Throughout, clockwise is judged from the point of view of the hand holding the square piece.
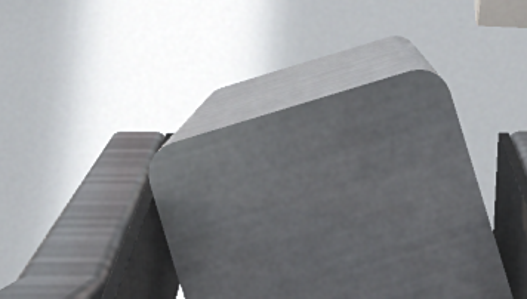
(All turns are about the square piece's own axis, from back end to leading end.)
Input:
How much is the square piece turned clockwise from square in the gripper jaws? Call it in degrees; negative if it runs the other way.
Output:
-17
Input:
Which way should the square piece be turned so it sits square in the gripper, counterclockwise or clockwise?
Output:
clockwise
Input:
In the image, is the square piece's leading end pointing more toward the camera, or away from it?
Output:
away
